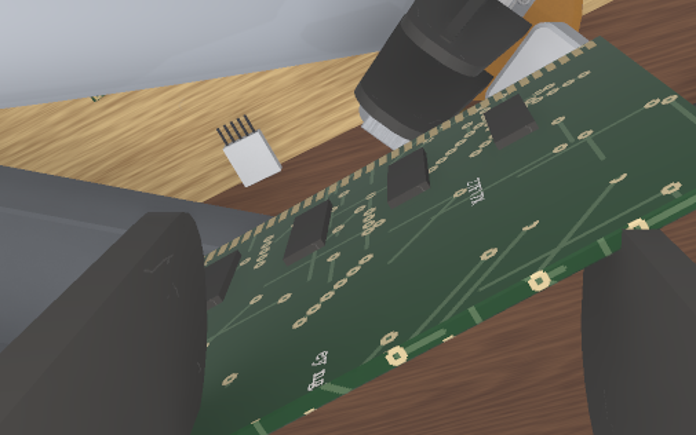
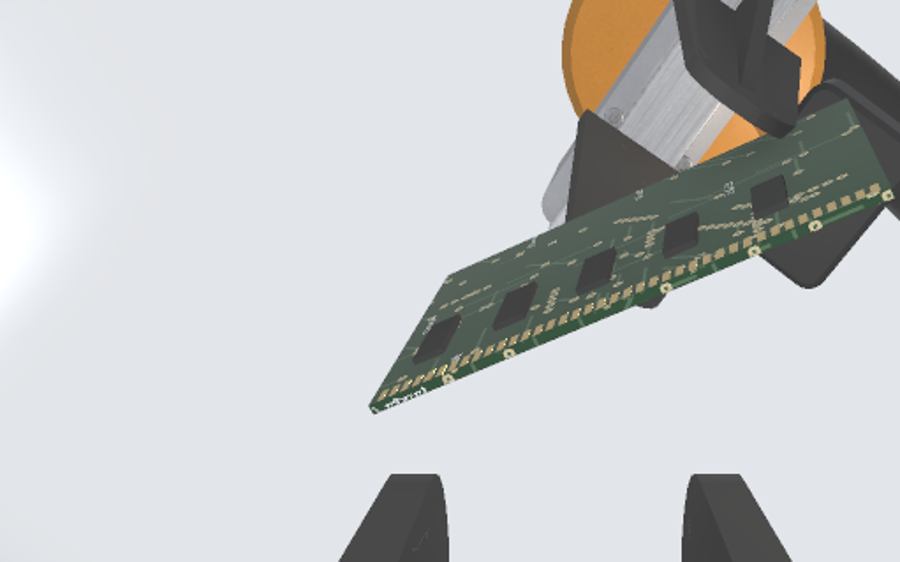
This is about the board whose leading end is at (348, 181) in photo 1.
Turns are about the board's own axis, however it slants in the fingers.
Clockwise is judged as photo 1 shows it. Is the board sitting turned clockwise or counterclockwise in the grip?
Counterclockwise
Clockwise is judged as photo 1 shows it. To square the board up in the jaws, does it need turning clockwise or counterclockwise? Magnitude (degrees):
Clockwise, 30°
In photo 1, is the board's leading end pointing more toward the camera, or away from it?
Away
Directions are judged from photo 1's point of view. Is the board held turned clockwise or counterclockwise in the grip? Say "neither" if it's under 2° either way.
Counterclockwise
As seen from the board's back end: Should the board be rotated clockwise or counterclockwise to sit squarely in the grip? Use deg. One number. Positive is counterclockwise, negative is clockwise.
-30
